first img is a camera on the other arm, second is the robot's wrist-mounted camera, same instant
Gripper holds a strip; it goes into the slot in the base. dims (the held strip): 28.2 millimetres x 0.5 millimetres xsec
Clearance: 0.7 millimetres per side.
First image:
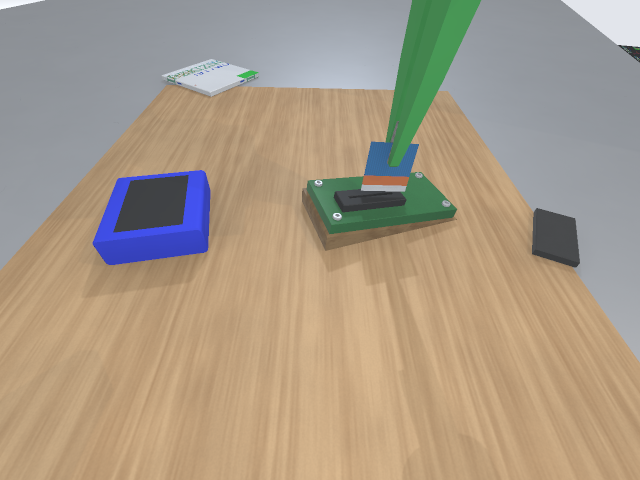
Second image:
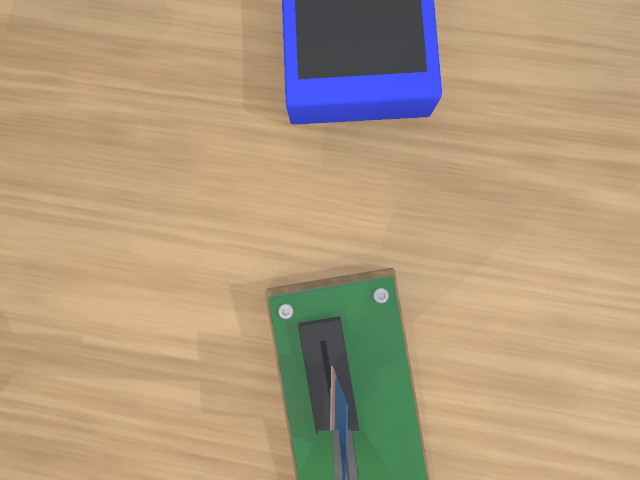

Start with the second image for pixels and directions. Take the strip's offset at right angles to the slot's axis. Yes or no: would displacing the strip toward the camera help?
Yes
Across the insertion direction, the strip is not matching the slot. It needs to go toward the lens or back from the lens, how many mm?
Toward the lens, 6.9 mm.
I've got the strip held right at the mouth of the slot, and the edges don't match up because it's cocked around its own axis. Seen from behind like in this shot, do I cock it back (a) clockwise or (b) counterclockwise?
b
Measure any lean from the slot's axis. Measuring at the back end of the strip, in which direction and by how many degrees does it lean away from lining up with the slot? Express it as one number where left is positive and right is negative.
-6.1°
